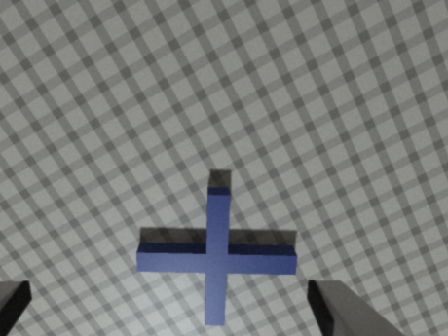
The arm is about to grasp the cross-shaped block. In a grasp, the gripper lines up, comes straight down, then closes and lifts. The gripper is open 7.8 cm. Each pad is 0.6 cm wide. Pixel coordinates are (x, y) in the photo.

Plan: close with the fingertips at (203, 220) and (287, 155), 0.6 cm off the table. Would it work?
No
